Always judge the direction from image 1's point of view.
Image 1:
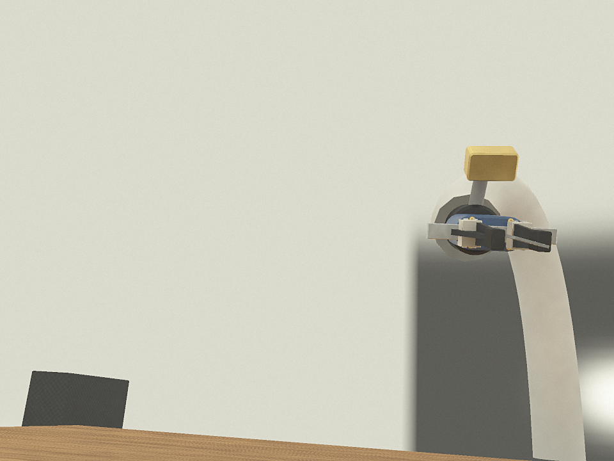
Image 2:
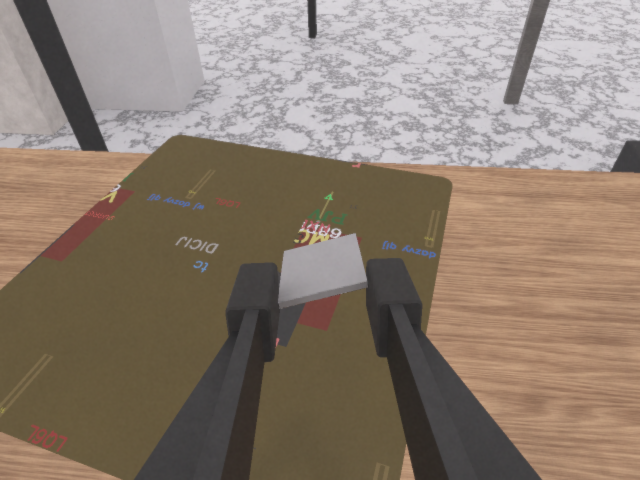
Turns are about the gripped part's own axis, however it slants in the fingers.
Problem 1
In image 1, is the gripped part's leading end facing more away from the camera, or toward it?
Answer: Toward
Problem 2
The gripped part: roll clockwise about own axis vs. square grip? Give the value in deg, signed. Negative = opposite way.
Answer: 13
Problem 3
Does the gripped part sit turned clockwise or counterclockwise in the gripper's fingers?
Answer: Clockwise
